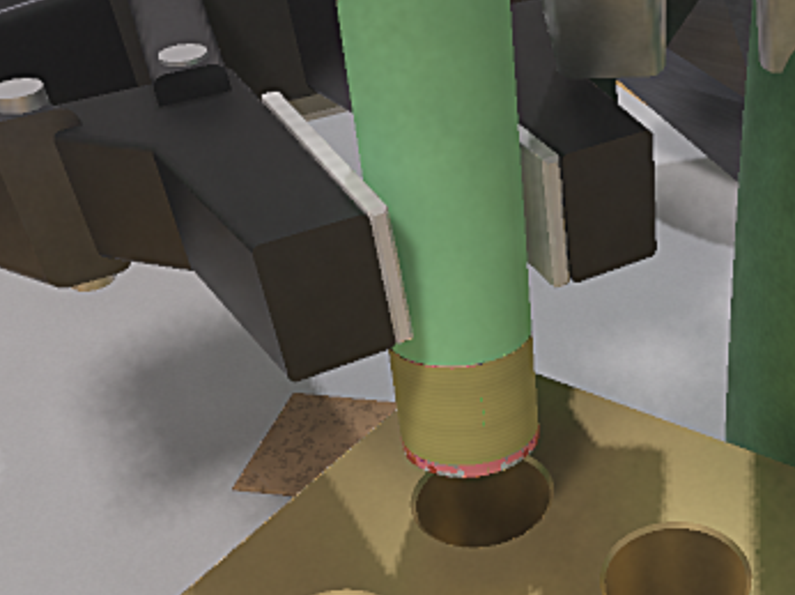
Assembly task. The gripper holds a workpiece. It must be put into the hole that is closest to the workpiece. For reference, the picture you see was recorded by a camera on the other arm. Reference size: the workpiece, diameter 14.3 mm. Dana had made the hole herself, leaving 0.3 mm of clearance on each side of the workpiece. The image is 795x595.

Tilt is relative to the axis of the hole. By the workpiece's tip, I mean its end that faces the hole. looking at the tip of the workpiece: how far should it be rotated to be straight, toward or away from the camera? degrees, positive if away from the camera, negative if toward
+7°

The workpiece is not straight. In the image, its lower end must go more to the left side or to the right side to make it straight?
right

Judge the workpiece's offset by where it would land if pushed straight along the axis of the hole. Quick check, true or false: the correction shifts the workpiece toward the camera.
False

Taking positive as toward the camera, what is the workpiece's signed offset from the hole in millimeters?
+0.8 mm

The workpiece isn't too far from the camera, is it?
No, it isn't.
